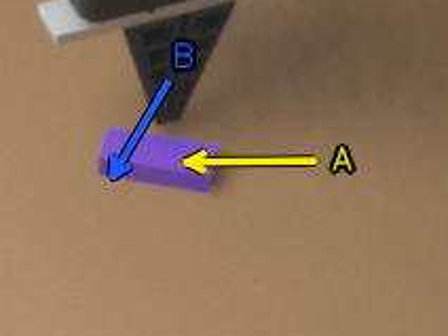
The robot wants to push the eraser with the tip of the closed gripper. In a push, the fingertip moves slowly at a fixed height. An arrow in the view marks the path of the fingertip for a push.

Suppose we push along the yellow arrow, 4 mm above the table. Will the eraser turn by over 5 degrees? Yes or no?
No

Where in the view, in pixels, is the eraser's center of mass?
(158, 160)

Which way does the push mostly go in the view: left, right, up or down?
left

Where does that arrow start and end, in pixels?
From (314, 160) to (187, 162)
